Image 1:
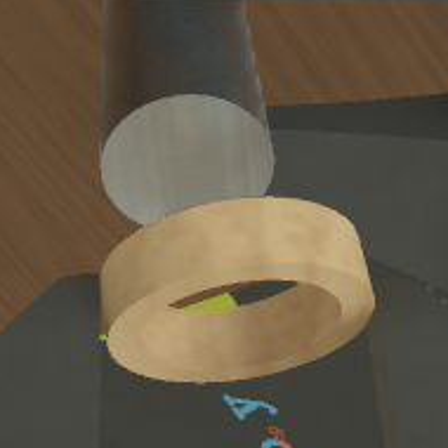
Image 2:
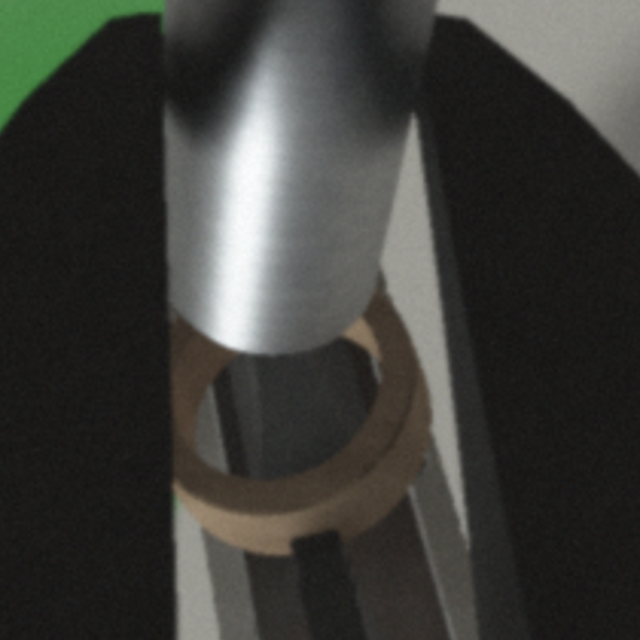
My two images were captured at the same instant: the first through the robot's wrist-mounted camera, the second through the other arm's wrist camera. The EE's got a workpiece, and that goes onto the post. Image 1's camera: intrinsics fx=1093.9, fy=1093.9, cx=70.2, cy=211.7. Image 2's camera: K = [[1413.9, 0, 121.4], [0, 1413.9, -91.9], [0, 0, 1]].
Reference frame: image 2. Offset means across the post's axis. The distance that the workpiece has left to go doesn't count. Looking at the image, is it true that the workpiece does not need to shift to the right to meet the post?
Yes
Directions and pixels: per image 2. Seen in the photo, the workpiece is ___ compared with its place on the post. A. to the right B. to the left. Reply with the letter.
A
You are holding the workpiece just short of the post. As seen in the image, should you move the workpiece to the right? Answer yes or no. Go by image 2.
No
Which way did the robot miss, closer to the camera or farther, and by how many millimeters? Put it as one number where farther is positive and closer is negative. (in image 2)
-3 mm
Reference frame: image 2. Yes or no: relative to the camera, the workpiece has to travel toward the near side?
No
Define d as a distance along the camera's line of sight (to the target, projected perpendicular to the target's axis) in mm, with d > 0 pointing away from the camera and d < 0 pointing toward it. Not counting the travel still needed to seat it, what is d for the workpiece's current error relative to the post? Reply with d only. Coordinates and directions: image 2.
-3
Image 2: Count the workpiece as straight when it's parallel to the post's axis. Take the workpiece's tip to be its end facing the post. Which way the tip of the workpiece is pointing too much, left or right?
It points too much to the left.
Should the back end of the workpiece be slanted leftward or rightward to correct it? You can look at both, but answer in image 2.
It should be slanted leftward.
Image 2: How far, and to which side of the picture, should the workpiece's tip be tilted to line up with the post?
20° to the right
